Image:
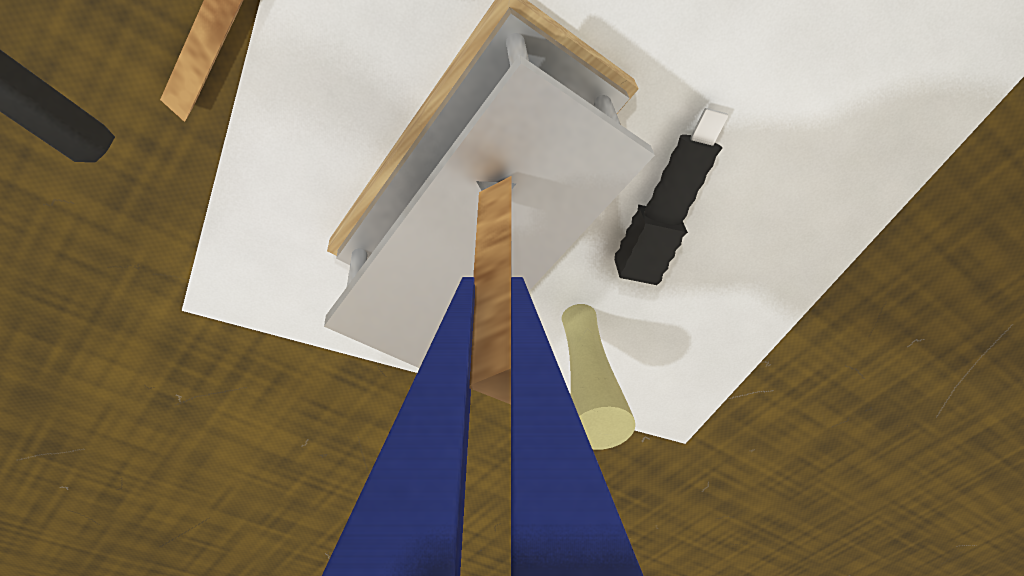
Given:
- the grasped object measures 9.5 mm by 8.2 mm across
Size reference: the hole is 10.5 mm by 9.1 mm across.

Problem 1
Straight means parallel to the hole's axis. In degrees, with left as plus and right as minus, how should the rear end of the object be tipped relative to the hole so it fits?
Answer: -4°
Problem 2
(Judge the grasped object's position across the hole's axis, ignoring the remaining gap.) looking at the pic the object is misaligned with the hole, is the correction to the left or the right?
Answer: to the left
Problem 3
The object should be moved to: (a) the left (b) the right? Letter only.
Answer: a
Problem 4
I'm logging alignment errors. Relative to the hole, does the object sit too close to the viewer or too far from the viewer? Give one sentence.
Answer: It sits too close to the viewer.
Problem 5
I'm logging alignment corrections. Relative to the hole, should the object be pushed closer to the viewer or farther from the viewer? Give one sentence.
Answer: It should be pushed farther from the viewer.
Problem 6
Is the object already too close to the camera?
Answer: Yes
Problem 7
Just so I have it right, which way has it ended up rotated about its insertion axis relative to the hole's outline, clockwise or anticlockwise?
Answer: Anticlockwise
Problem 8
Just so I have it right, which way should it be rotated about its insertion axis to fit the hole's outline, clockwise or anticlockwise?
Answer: Clockwise
